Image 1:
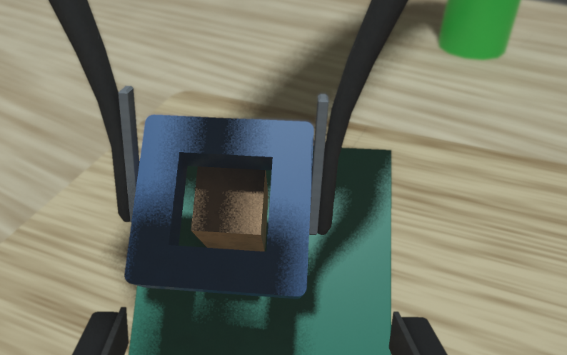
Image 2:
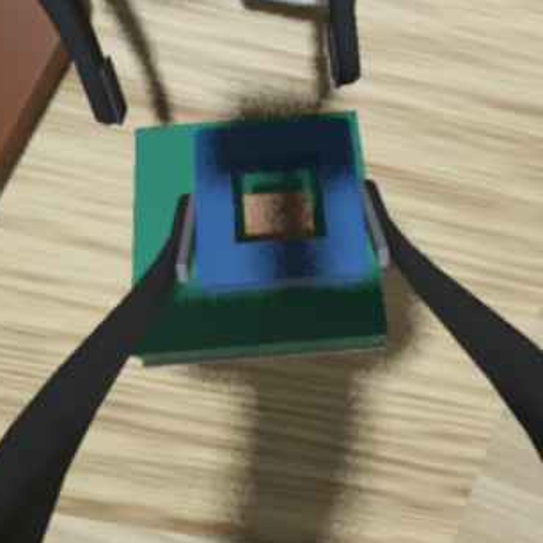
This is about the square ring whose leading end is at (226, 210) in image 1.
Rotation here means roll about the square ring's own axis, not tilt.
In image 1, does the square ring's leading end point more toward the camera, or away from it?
away
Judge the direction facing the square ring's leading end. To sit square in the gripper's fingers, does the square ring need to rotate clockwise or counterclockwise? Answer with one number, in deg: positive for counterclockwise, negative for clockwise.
0
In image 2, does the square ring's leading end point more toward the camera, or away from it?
away
